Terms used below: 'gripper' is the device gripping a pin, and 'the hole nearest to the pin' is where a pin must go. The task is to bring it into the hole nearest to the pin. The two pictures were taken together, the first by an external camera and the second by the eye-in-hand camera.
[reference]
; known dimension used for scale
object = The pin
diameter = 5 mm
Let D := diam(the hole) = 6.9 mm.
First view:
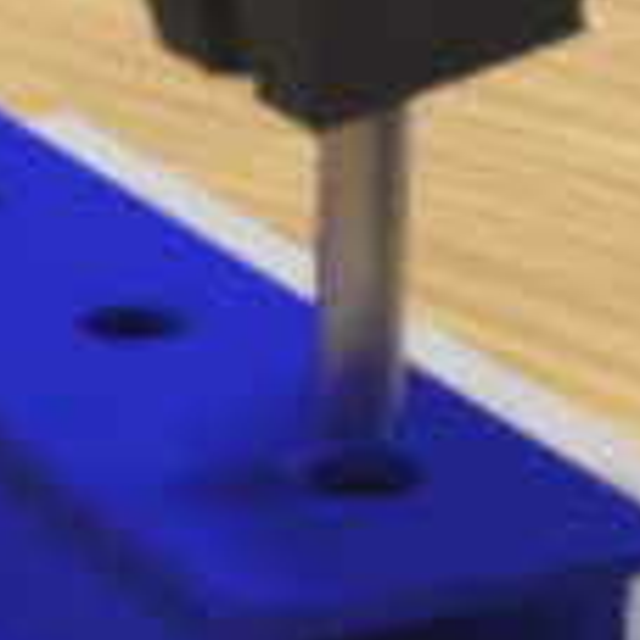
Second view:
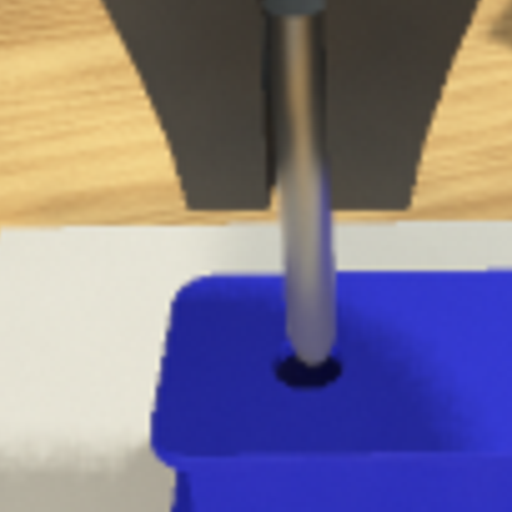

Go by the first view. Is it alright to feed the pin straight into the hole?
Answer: Yes. It's lined up and straight, so push it straight in.

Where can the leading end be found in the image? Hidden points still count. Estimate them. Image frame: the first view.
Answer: (356, 436)

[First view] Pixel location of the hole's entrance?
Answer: (355, 472)

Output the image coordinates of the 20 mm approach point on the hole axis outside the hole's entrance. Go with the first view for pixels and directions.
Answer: (366, 118)

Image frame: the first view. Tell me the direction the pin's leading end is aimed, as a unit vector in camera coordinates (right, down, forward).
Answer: [0.00, 0.95, 0.31]

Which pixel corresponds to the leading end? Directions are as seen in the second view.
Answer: (313, 351)

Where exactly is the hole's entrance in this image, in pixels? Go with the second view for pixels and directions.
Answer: (308, 362)

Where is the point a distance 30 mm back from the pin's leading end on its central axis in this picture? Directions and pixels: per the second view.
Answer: (300, 98)

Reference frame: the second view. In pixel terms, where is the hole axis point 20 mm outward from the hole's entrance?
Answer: (300, 207)

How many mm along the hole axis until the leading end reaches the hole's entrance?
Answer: 1.9 mm

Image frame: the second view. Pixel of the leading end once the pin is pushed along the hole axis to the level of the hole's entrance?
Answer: (313, 364)

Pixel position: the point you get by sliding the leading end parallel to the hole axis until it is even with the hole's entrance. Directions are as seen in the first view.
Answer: (355, 468)
